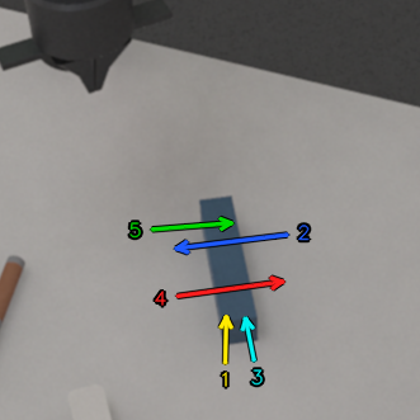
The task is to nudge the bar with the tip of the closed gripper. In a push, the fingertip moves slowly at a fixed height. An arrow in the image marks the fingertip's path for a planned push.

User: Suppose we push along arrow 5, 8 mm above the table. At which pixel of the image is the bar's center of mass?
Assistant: (227, 267)

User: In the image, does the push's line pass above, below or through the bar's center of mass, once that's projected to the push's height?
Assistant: Above it

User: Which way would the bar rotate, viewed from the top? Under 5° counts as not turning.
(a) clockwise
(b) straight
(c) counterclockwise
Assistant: a
